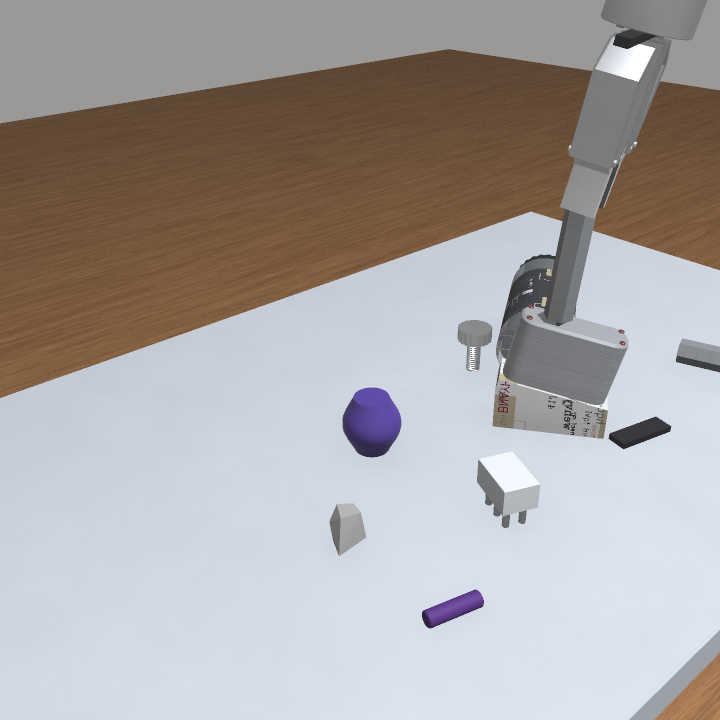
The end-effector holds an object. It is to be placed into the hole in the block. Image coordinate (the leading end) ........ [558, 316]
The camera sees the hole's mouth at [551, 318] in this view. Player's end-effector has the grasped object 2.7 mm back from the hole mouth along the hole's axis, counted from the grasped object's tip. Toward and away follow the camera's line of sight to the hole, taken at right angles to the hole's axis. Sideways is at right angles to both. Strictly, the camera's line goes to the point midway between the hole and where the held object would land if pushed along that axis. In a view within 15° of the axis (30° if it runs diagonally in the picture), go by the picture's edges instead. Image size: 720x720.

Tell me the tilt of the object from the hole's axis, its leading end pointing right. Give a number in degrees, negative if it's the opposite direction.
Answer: +7
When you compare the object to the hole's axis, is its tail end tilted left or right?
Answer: Left
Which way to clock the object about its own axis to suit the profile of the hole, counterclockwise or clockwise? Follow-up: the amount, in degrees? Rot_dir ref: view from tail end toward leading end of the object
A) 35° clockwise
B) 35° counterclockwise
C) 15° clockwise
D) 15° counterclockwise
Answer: D
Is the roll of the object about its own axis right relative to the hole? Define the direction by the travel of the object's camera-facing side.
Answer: No
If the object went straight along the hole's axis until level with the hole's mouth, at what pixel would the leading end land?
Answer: [556, 319]
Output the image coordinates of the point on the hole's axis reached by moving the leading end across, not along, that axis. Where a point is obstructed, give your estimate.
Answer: [552, 315]
